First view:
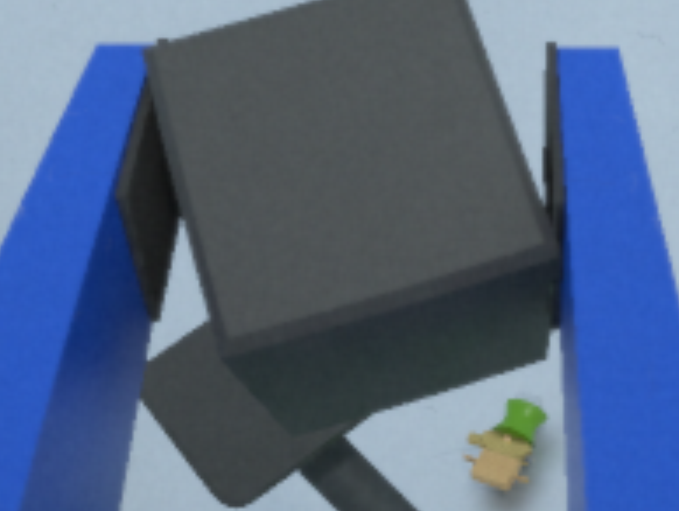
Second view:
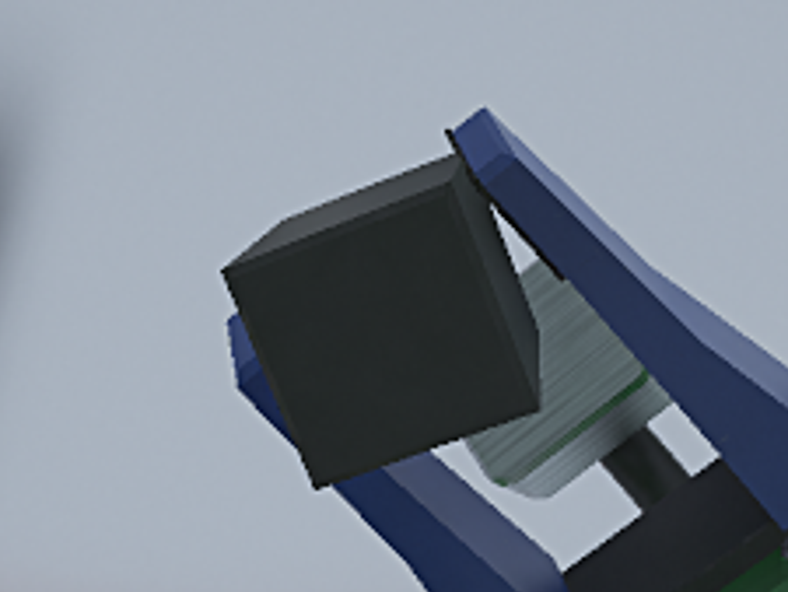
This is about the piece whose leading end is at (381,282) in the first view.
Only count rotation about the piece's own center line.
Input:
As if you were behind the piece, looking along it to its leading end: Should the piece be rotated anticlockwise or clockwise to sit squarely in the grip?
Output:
Clockwise
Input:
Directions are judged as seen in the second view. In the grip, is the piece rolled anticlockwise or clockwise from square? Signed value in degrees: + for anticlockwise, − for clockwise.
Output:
-18
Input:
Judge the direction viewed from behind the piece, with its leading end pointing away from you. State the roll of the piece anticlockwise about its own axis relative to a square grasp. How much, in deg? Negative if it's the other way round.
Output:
18
